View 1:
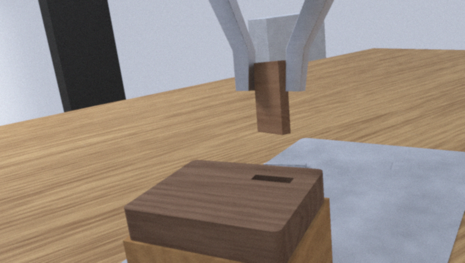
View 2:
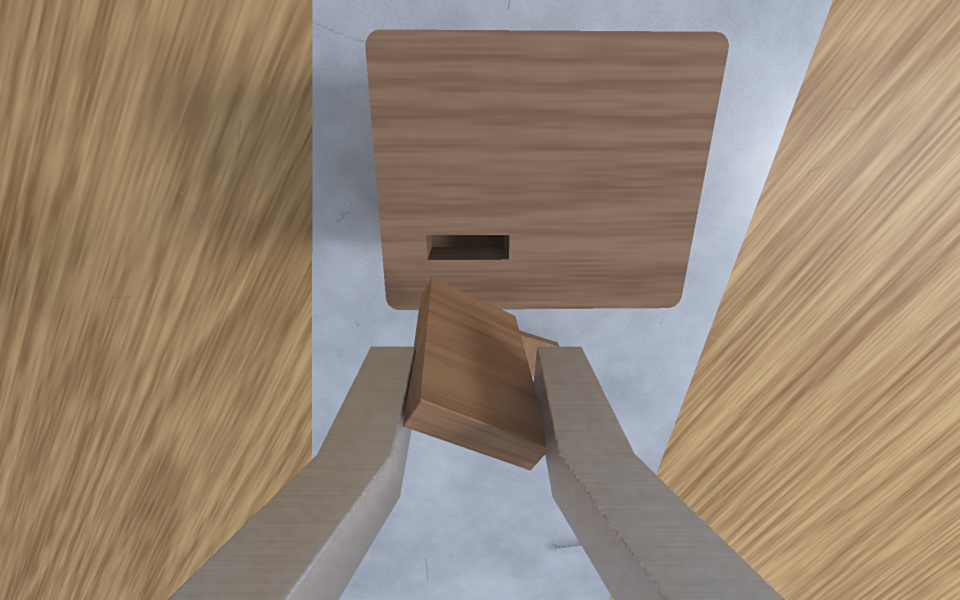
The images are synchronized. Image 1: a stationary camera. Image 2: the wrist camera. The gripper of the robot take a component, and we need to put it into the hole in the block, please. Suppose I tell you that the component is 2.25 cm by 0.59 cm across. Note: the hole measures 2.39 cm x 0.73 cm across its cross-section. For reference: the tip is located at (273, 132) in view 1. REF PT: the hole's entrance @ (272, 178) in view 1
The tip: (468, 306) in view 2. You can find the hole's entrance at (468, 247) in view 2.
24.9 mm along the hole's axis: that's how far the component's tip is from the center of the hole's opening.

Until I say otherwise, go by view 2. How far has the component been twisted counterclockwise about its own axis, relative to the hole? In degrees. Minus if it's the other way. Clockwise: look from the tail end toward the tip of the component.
-29.0
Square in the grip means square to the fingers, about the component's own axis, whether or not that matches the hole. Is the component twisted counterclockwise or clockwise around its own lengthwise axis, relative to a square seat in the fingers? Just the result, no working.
clockwise
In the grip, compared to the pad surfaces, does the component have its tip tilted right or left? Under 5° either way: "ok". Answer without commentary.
ok
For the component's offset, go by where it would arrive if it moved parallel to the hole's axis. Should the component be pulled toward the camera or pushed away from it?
pulled
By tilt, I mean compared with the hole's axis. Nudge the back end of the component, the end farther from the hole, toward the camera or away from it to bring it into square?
Toward the camera
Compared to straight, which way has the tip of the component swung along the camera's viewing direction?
Toward the camera
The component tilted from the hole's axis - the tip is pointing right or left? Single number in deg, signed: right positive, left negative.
-1.9
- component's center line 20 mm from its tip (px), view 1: (271, 97)
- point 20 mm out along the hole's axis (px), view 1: (269, 145)
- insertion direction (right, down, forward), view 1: [0.11, 0.95, 0.28]
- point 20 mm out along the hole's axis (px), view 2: (468, 267)
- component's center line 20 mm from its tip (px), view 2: (472, 357)
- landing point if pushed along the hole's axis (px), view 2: (468, 275)
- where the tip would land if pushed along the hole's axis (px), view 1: (277, 173)
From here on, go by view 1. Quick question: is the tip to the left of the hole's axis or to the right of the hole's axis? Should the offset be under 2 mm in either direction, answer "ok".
right
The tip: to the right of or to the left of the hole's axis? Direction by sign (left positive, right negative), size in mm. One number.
-3.2
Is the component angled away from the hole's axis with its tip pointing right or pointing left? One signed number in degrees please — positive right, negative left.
-1.4
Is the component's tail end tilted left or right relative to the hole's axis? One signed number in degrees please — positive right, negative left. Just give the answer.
1.4
